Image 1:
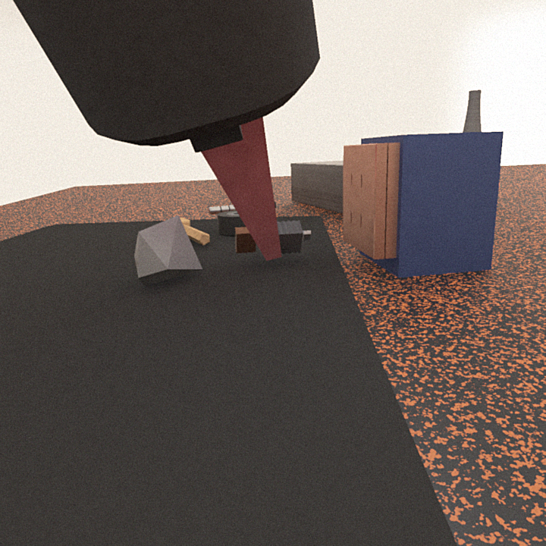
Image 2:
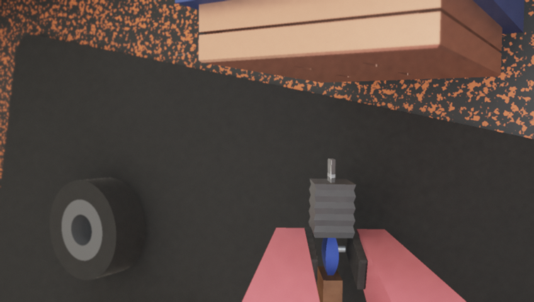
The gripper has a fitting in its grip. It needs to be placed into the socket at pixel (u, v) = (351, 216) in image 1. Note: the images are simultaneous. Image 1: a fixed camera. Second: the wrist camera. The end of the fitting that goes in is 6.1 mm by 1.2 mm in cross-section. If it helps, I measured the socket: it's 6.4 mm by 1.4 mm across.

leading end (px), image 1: (310, 235)
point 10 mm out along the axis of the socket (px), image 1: (330, 218)
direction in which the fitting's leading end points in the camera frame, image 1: [0.99, -0.07, 0.15]
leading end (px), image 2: (332, 159)
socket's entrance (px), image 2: (344, 76)
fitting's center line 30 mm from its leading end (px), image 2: (329, 287)
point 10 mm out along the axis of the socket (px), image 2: (343, 123)
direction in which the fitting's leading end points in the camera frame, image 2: [0.02, -1.00, -0.04]
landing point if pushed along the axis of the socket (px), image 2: (333, 80)
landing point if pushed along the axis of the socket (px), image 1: (346, 233)
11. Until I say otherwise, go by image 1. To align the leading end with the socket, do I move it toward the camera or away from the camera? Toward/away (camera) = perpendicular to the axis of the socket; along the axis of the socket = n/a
toward
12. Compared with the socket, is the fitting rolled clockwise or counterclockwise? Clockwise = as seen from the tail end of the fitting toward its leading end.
clockwise
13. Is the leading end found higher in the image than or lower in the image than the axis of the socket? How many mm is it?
lower, 7.7 mm
